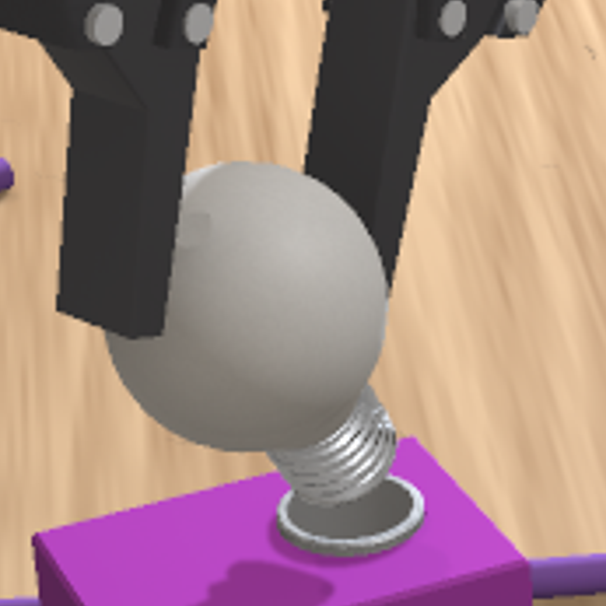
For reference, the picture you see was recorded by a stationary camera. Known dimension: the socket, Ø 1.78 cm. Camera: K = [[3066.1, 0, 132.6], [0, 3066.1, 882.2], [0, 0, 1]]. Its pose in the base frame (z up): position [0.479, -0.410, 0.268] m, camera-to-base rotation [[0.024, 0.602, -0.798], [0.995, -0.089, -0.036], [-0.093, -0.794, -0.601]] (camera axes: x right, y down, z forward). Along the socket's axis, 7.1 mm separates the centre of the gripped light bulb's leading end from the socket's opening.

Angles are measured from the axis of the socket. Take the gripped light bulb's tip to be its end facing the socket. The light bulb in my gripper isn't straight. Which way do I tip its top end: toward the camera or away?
Away from the camera.
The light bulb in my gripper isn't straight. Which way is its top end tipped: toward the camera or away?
Toward the camera.
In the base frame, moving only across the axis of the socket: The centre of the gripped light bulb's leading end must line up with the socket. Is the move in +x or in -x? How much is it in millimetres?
+x, 1.9 mm
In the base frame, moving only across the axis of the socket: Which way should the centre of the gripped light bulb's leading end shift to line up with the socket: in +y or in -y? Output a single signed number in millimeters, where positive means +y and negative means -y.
0.6
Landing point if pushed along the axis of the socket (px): x=344, y=499
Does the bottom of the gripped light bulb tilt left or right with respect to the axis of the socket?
Right
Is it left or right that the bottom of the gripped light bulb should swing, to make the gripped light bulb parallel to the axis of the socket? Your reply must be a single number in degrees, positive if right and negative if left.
-17
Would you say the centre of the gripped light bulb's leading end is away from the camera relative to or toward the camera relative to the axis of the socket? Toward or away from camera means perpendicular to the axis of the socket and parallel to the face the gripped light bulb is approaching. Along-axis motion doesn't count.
Away
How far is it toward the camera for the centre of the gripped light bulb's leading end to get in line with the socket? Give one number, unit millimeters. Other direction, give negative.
1.8
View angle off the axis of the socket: 60 deg
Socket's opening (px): x=349, y=506
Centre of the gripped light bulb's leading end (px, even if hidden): x=341, y=455
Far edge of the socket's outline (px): x=347, y=474
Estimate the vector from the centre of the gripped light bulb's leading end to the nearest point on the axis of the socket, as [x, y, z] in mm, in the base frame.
[1.9, 0.6, 0.0]
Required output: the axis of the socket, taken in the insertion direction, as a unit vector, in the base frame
[0.00, 0.00, -1.00]
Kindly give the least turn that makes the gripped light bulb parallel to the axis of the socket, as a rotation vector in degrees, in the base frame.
[-19, -27, 0]
